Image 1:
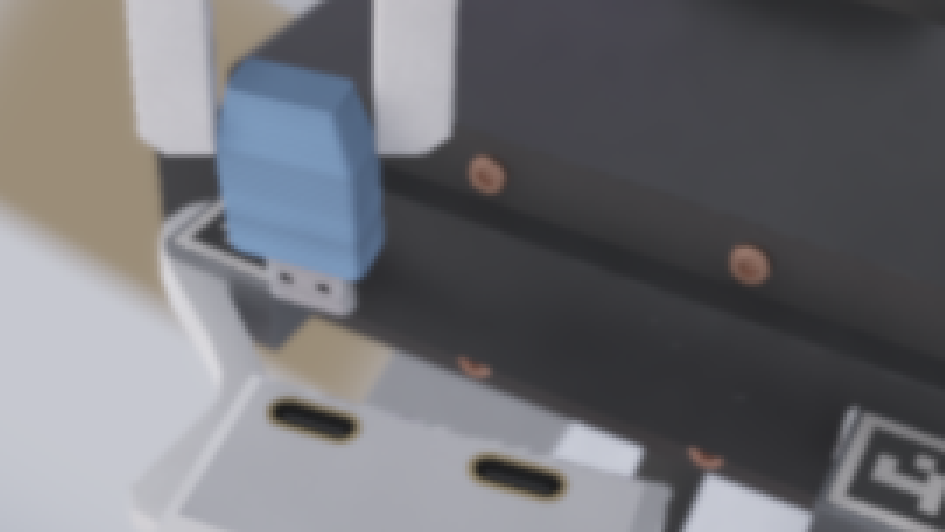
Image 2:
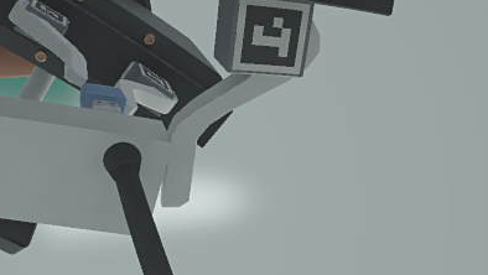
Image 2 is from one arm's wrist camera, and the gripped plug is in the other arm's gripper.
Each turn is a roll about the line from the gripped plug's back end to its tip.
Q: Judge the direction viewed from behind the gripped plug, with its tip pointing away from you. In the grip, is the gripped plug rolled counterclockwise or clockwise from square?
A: clockwise

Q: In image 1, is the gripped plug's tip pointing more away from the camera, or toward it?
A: away

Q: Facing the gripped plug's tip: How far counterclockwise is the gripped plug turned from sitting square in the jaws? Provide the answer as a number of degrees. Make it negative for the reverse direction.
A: 23.7

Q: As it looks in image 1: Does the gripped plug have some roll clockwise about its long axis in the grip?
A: yes
